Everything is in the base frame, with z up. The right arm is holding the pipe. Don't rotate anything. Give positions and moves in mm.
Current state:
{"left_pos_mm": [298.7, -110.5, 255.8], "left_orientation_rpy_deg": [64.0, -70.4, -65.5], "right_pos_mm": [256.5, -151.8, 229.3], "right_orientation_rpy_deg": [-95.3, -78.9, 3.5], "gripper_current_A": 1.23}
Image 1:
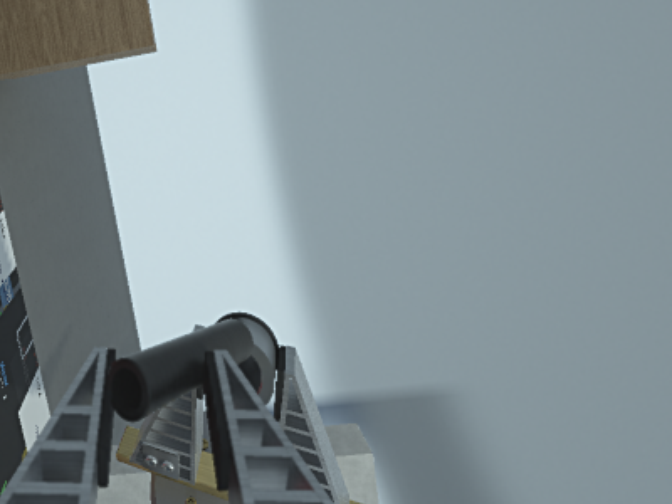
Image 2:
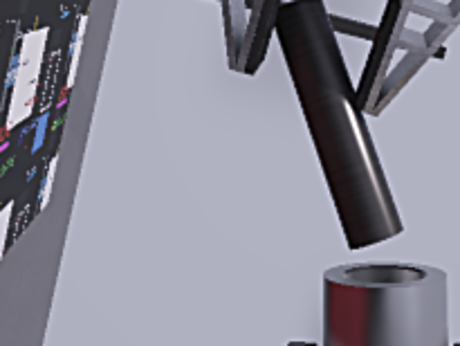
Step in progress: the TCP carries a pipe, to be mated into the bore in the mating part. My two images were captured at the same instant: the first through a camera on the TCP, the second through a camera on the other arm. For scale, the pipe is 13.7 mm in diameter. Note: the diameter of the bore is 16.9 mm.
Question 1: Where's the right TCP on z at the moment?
229.3 mm
